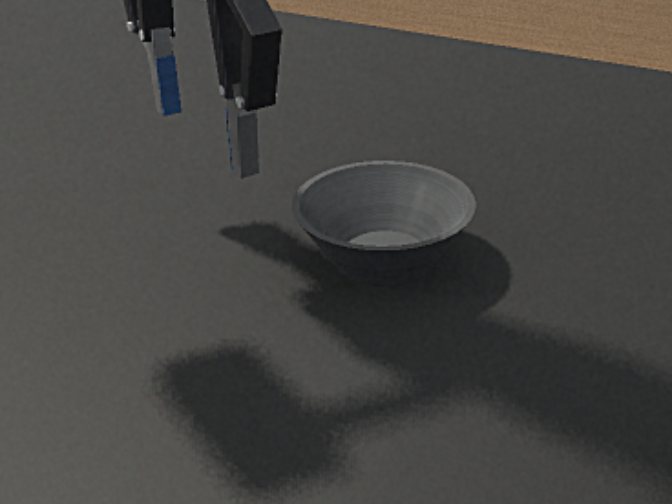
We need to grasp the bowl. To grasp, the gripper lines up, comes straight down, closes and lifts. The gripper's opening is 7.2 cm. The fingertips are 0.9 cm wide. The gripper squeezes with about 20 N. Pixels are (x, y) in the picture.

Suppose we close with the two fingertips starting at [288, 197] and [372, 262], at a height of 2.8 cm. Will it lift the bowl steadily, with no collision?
No.
